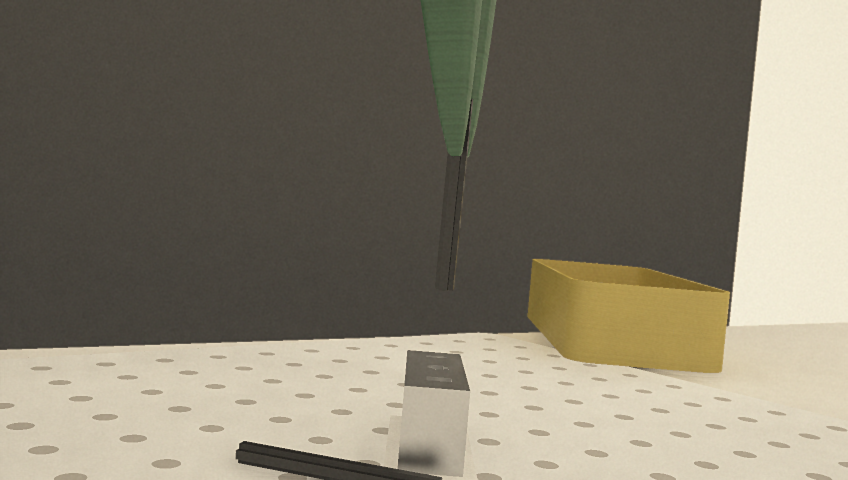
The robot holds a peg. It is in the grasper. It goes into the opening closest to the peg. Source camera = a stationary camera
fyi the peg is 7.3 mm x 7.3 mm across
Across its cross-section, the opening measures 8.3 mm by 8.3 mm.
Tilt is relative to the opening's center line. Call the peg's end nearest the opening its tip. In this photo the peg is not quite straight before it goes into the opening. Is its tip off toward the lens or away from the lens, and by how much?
Away from the lens, 11°
